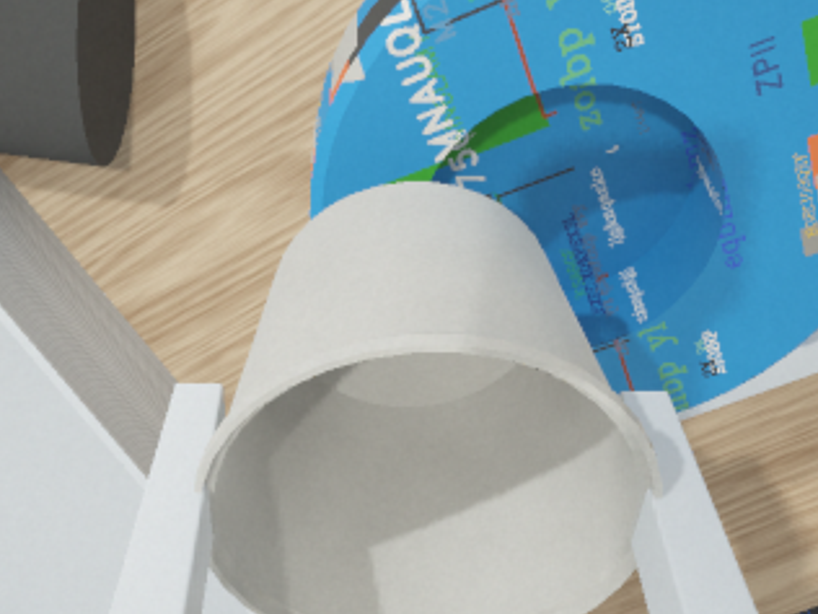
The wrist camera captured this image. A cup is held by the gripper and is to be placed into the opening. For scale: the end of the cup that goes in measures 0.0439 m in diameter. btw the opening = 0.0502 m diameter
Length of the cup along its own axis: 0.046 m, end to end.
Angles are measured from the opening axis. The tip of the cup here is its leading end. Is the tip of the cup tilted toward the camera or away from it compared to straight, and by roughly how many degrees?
Toward the camera, 2°
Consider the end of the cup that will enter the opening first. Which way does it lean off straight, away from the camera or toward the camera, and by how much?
Toward the camera, 2°
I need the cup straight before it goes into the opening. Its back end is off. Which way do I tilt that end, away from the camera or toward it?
Toward the camera.
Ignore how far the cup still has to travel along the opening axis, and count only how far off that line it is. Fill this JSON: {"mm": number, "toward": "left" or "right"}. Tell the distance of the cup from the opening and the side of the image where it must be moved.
{"mm": 27, "toward": "right"}
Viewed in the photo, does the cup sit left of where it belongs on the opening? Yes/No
Yes
